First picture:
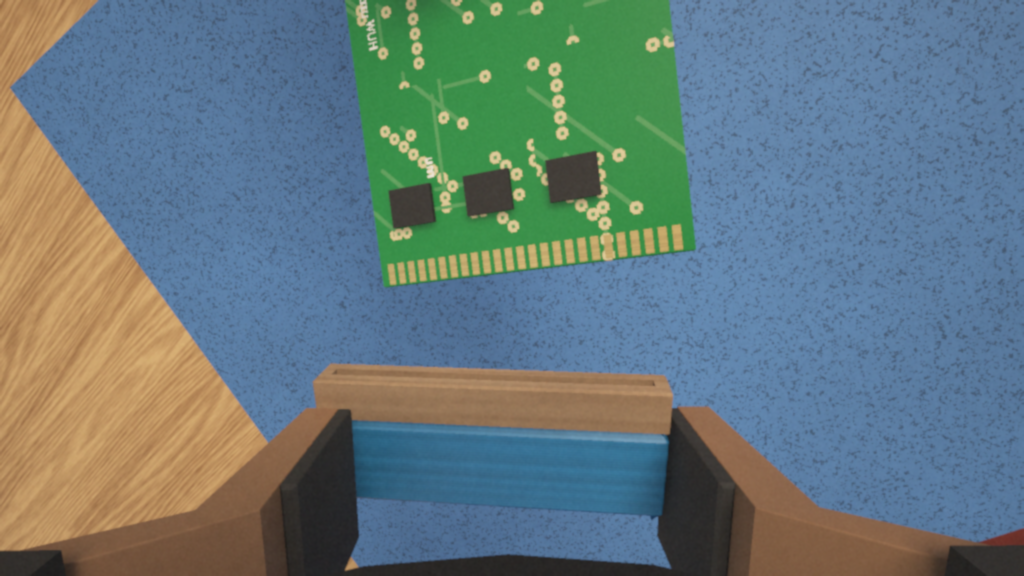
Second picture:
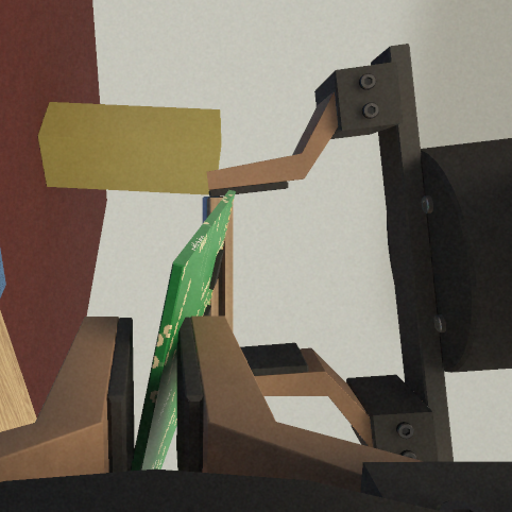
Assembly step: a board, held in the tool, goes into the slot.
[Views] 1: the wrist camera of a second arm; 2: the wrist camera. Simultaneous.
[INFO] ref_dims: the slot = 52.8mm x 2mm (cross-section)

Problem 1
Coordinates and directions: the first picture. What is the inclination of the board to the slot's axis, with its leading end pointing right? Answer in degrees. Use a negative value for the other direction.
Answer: 6.3

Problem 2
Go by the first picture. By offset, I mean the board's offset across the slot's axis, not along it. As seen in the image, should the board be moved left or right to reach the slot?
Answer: Left

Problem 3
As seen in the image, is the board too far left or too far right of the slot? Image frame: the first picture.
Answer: Too far right

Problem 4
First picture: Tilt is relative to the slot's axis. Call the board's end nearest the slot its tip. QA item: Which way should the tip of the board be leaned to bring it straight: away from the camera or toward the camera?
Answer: The tip should be leaned 14.8° away from the camera.

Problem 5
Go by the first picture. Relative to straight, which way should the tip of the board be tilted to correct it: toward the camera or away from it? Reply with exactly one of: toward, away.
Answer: away

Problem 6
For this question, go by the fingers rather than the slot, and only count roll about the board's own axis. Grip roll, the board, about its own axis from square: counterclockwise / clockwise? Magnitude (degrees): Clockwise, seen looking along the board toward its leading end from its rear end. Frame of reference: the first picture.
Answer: 11.3° clockwise

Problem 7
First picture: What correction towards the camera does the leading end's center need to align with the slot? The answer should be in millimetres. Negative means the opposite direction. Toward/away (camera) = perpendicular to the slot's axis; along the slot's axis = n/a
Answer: 4

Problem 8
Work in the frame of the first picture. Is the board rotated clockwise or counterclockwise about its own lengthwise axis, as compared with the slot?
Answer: clockwise

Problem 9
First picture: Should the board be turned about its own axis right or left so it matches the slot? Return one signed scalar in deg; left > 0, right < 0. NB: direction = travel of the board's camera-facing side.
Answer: -12.3
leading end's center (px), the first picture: [525, 270]
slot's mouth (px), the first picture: [489, 377]
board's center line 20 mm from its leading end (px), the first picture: [509, 146]
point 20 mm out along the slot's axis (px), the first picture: [486, 258]
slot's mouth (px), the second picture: [221, 298]
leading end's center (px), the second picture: [210, 289]
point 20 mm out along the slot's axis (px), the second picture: [231, 314]
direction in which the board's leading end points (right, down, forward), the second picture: [0.25, -0.17, 0.95]
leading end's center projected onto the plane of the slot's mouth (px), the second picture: [204, 278]
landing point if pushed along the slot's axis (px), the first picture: [525, 365]

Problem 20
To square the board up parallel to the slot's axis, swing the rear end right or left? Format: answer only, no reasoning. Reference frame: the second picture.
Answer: right

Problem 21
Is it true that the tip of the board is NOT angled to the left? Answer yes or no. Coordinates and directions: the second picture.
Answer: yes
